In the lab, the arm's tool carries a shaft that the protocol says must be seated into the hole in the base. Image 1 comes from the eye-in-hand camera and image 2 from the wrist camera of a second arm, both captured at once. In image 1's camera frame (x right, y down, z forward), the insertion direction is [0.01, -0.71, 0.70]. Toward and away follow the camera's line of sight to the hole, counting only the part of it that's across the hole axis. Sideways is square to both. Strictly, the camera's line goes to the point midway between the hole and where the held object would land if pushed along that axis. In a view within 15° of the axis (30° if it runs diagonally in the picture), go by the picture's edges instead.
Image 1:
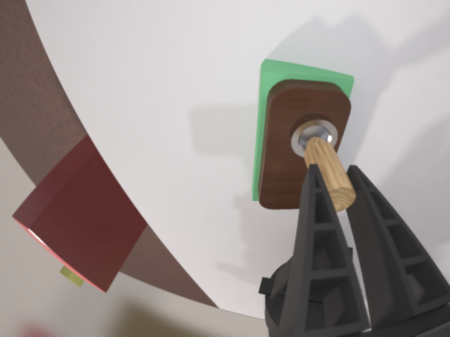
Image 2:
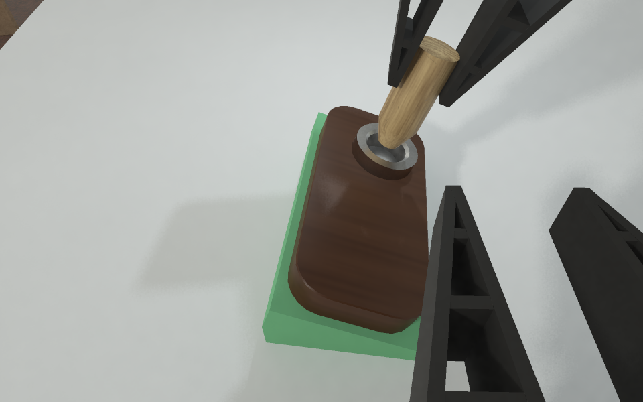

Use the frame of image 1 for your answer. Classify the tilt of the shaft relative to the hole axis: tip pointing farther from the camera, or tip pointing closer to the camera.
farther

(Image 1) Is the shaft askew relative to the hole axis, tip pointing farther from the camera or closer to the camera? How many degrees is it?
3 degrees farther

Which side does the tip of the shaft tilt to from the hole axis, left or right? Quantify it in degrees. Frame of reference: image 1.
2 degrees left
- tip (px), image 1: (314,143)
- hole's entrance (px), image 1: (314,140)
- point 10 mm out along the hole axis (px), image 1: (319,152)
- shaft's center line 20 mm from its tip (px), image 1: (325,169)
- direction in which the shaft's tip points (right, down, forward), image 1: [0.01, -0.67, 0.75]
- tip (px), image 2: (388,141)
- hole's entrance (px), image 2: (387,145)
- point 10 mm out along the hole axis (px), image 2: (398,125)
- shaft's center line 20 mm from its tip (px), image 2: (411,97)
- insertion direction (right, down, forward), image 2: [-0.29, 0.62, 0.72]
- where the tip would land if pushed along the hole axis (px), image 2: (385,145)
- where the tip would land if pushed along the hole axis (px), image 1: (313,140)
